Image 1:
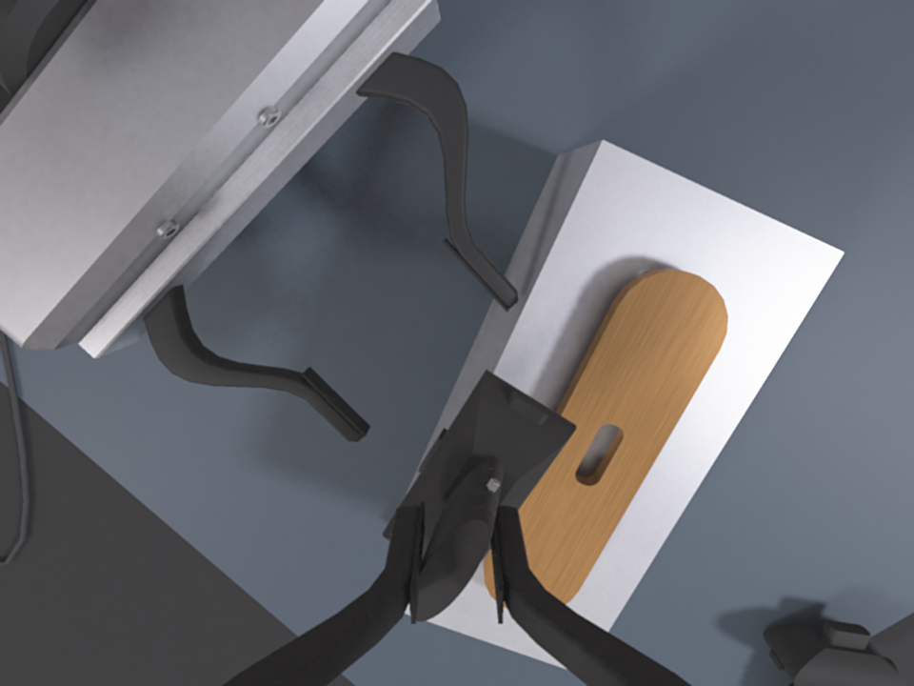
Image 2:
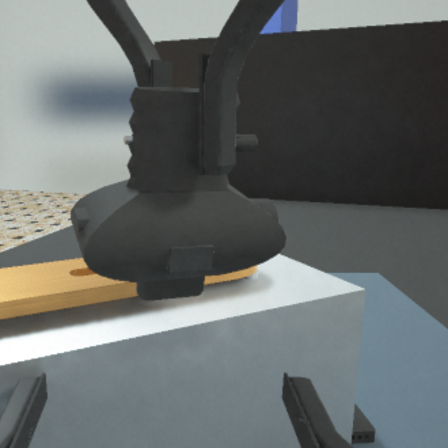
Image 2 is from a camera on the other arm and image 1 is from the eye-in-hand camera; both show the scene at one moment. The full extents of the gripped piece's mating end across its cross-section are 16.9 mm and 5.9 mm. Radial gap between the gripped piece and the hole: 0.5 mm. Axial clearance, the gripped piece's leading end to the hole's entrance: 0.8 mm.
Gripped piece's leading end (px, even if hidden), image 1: (484, 449)
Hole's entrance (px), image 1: (599, 455)
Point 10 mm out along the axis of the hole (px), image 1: (610, 476)
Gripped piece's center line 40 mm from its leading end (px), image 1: (456, 542)
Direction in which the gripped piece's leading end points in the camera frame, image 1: [0.17, -0.21, 0.96]
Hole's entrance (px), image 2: (100, 269)
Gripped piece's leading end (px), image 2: (169, 292)
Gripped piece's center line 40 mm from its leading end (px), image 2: (183, 129)
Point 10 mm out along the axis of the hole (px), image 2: (98, 236)
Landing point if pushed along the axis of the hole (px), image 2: (169, 295)
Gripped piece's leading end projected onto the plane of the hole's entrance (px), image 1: (483, 448)
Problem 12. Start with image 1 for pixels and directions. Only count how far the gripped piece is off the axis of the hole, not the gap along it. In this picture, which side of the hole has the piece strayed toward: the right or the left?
It has strayed toward the left.
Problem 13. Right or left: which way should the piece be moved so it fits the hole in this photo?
right
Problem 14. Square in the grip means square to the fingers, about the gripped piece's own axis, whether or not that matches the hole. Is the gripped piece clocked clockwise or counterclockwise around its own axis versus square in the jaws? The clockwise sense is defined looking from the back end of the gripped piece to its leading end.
Clockwise
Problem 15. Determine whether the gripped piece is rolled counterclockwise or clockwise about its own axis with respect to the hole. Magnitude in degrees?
Clockwise, 7°
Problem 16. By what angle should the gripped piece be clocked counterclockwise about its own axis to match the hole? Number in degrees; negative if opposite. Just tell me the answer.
7
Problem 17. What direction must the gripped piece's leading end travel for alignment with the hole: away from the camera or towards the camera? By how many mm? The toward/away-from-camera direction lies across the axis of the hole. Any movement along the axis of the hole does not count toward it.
Away, 11.0 mm
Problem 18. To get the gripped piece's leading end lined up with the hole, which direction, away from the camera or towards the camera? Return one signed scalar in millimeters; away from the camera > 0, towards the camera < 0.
11.0
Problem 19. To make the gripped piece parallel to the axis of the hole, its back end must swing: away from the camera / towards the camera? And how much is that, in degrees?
Away, 6°
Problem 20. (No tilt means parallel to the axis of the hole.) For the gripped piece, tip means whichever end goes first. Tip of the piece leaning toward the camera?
No
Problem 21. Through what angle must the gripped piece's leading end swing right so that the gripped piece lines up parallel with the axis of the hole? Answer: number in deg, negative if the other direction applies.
-8
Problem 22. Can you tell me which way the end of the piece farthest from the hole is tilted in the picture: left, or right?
Left
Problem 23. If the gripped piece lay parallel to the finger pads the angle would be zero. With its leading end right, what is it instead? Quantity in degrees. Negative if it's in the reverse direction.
10
